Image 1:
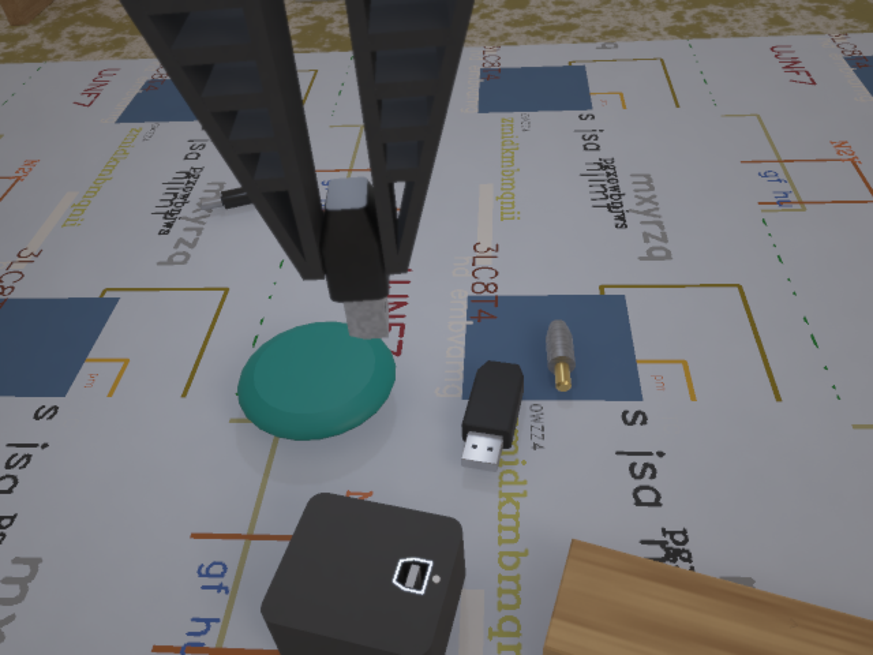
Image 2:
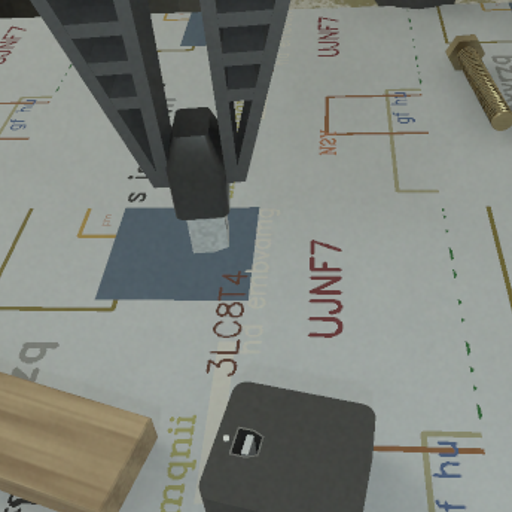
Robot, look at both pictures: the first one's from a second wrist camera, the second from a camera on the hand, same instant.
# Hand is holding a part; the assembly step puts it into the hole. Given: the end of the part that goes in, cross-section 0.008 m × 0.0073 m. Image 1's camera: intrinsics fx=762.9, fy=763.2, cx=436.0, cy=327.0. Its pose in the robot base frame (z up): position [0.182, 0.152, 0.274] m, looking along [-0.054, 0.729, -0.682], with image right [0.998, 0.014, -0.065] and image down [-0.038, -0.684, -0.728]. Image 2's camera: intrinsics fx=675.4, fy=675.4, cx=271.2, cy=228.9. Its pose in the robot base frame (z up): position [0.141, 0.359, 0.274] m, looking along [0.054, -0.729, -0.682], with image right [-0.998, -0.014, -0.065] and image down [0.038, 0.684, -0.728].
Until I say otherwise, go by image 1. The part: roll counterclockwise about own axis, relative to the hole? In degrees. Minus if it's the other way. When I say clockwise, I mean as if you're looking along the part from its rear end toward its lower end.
17
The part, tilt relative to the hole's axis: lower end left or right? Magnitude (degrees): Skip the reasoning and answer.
0°
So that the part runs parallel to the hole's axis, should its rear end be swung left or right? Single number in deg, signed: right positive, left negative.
0
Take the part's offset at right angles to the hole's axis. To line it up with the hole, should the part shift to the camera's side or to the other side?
the camera's side
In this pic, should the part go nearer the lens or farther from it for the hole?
Nearer
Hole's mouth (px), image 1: [412, 574]
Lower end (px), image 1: [369, 325]
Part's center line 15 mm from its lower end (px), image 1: [359, 263]
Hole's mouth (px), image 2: [247, 443]
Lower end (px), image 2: [211, 239]
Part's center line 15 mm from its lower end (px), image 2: [202, 184]
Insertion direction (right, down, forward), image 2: [0.06, 0.73, 0.68]
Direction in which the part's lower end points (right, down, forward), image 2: [0.06, 0.73, 0.68]
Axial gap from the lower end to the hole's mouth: 88.2 mm
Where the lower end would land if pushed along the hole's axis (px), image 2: [248, 451]
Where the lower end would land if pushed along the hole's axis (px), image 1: [410, 565]
